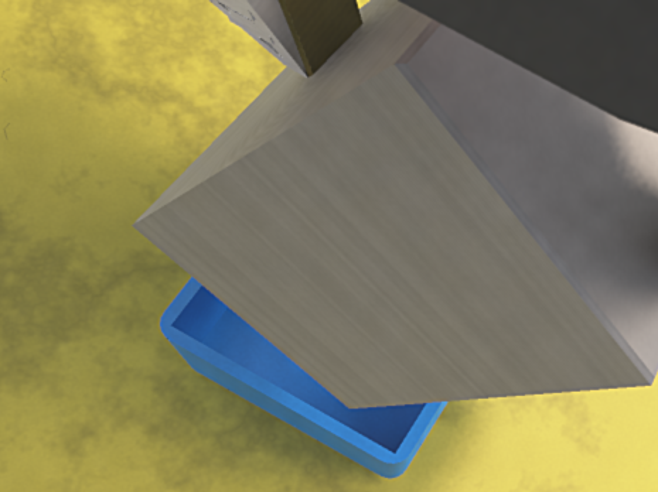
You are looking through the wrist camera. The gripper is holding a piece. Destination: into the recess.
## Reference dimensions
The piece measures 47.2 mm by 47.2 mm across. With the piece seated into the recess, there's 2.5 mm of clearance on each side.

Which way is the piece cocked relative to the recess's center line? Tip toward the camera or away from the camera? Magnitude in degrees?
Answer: 14° away

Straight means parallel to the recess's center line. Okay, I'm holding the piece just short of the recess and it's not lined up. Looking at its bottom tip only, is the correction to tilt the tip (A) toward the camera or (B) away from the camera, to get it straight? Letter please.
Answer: A

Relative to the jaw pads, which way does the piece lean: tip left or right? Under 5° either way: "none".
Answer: Left

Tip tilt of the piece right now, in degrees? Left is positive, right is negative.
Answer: +31°

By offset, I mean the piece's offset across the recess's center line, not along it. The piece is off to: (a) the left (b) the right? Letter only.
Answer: a

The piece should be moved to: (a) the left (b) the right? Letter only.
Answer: b

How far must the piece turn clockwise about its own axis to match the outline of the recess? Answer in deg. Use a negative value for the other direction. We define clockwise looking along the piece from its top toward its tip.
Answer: -2

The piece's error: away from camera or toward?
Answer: Away from the camera.
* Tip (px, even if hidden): (323, 234)
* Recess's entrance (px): (353, 292)
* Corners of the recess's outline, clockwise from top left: (314, 140), (514, 263), (395, 454), (170, 325)
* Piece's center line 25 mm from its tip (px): (398, 205)
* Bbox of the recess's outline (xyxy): [170, 140, 514, 454]
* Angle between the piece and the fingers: 44°
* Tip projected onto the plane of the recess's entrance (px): (330, 279)
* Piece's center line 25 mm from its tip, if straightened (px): (312, 166)
